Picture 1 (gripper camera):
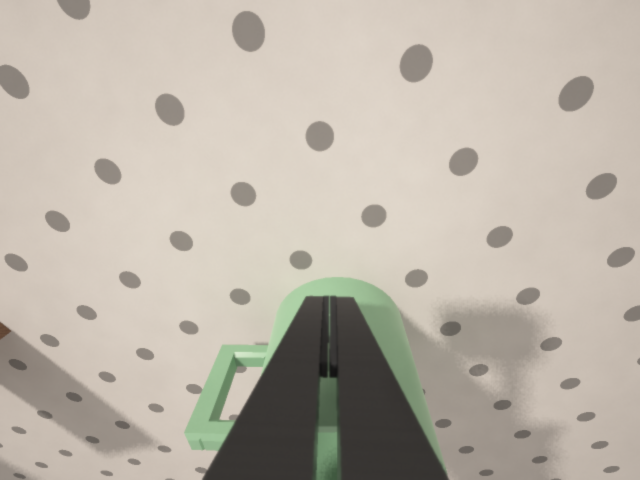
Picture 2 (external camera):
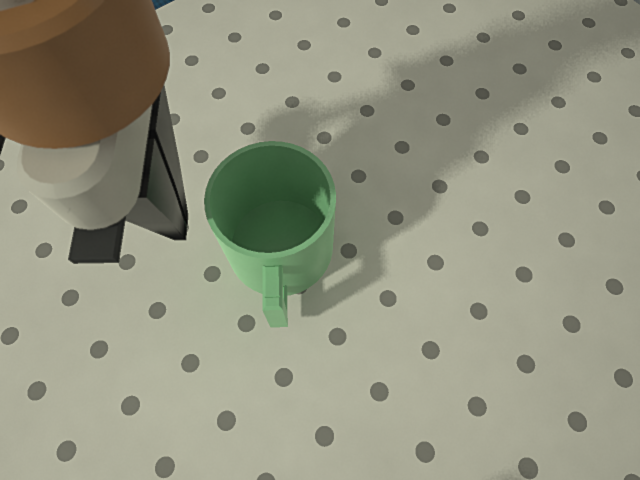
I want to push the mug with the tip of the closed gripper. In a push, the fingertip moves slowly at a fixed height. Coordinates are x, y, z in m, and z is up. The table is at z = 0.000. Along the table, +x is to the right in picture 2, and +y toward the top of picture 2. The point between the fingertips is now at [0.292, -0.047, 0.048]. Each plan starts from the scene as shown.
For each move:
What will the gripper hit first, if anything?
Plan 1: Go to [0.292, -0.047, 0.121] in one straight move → Nothing
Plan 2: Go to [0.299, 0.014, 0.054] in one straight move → Nothing
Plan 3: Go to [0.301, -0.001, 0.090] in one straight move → Nothing
